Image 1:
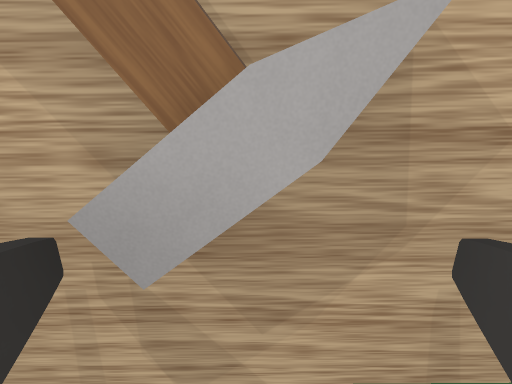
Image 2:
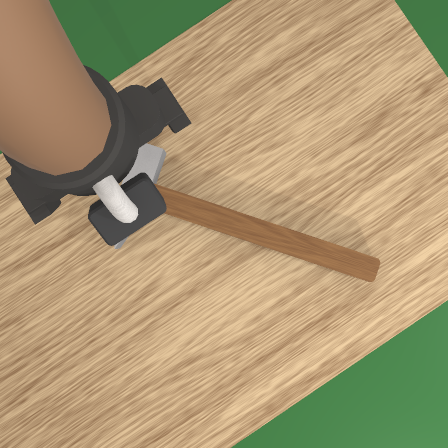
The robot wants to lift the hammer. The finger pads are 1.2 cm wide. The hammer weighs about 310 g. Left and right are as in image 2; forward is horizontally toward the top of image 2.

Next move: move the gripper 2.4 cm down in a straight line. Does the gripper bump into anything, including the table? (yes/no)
yes
